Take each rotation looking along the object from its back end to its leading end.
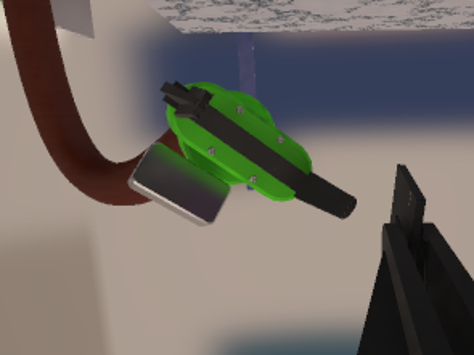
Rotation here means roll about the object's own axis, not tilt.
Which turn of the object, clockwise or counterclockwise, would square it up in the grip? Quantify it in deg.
Counterclockwise, 6°
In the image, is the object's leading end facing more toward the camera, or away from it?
Away
